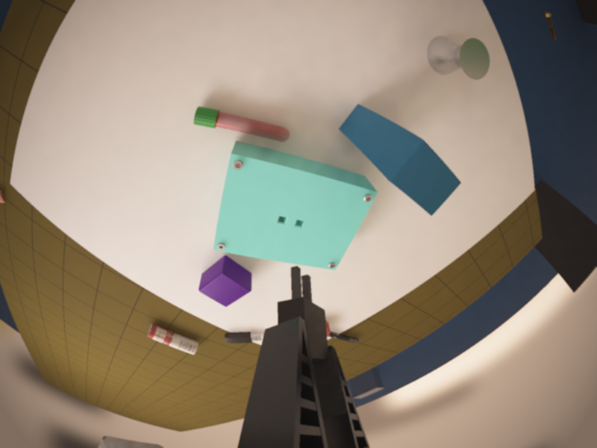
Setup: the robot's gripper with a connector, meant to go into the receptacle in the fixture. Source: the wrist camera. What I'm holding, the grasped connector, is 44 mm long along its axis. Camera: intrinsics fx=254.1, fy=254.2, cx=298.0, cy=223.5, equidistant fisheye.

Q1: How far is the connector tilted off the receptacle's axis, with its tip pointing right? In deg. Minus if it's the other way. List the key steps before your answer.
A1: Tip at (301, 272)
20 mm back along its center line: (302, 310)
If it were straight, that would be at (306, 303)
The difference has a component of 4.7 px left
At about 2.17 px/mm, that's 4.7 / 2.17 = 2.2 mm
Its rear end leans asin(2.2 / 20) = 6° that way, so its tip points right
Answer: 6

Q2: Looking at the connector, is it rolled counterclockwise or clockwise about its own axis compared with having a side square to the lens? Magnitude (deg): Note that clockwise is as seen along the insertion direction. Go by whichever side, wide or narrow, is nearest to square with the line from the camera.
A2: 25 degrees counterclockwise

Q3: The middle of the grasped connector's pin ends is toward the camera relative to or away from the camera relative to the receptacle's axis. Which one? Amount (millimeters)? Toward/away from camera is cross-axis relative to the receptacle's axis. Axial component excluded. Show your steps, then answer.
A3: Tip at (301, 272), receptacle at (291, 221)
Gap along the axis ≈ 48.2 mm
Pushed straight in, it lands at (291, 218)
Its miss has a component of 3.4 px toward the camera
Scale that way ≈ 1.25 px/mm
Offset = 3.4 / 1.25 = 2.7 mm
Answer: 2.7 mm toward

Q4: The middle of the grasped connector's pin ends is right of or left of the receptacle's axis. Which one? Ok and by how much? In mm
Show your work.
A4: Tip at (301, 272), receptacle at (291, 221)
Gap along the axis ≈ 48.2 mm
Pushed straight in, it lands at (291, 218)
Its miss has a component of 1.4 px right
Scale that way ≈ 1.53 px/mm
Offset = 1.4 / 1.53 = 0.9 mm
Answer: 0.9 mm right

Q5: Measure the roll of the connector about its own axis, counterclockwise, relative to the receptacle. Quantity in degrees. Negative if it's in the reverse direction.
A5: -43

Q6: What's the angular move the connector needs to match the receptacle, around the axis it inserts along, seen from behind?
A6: 43 degrees counterclockwise

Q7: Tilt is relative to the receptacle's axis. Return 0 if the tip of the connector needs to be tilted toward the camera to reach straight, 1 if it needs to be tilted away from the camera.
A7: 1

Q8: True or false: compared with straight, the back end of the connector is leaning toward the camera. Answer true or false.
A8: false
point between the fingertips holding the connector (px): (303, 340)
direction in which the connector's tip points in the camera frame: [-0.04, -0.82, 0.58]
